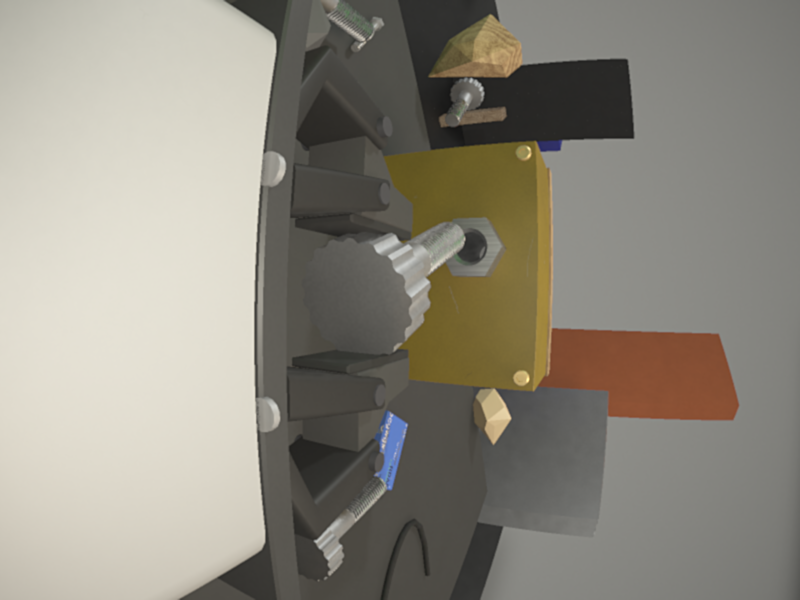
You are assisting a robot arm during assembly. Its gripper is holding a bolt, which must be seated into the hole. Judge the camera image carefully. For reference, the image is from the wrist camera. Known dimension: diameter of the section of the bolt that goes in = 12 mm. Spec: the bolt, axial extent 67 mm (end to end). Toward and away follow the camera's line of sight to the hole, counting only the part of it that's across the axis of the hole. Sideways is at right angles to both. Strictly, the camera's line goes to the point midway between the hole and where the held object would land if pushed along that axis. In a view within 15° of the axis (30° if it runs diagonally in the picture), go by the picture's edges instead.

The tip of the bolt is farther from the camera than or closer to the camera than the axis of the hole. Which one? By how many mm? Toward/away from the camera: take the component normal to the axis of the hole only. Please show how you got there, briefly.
Tip at [449, 237], hole at [469, 246]
Gap along the axis ≈ 19.4 mm
Pushed straight in, it lands at [465, 244]
Its miss has a component of 4.4 px farther from the camera
Scale that way ≈ 2.37 px/mm
Offset = 4.4 / 2.37 = 1.9 mm
=> Farther, 1.9 mm
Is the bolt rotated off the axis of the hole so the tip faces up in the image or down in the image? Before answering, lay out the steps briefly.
Tip at [449, 237]
50 mm back along its center line: [387, 278]
If it were straight, that would be at [383, 211]
The difference has a component of 61.7 px down in the image
At about 3.94 px/mm, that's 61.7 / 3.94 = 15.7 mm
Its rear end leans asin(15.7 / 50) = 18° that way, so its tip points up in the image
=> Up
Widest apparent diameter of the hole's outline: 31 px
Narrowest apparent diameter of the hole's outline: 29 px
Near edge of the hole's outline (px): [482, 252]
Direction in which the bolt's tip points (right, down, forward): [0.41, -0.34, 0.85]
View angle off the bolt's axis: 22°
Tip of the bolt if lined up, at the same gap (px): [453, 240]
